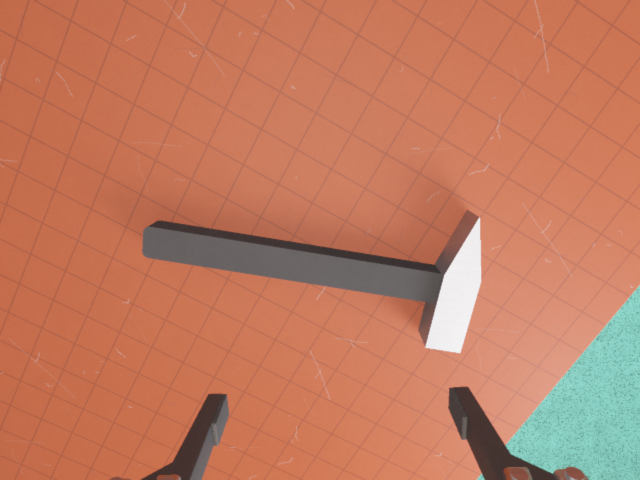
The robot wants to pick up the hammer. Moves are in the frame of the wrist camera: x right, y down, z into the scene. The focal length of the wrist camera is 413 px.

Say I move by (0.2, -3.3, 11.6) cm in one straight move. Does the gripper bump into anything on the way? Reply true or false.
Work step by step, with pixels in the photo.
Path of the gripper's tip: (337, 400) to (333, 283)
Height above the table: 15.2 cm to 3.2 cm
Nothing is in the way.
Answer: false

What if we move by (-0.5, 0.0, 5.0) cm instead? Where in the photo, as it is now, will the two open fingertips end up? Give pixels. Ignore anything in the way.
(240, 365) and (408, 360)

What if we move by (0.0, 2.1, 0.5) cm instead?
(231, 451) and (444, 446)

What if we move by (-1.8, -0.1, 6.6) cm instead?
(222, 353) and (377, 348)

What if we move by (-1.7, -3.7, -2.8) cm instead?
(157, 322) and (422, 314)
